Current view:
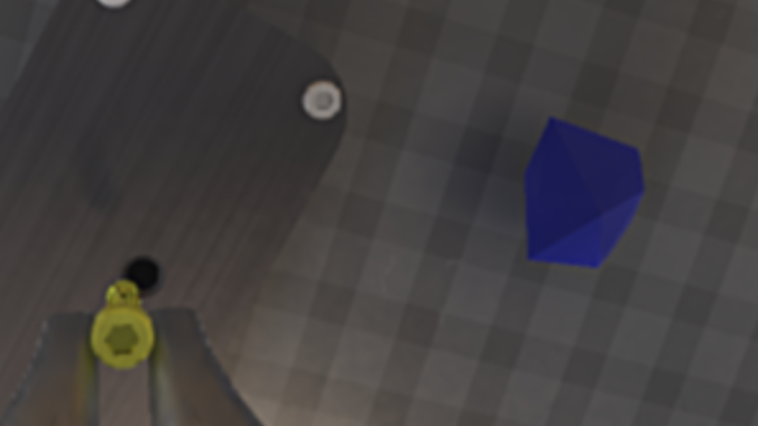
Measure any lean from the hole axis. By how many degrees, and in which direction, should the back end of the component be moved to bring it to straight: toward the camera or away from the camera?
8°, away from the camera
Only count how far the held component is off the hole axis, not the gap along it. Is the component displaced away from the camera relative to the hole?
No
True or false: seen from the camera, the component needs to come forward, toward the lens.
False
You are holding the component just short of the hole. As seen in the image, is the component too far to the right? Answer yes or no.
No
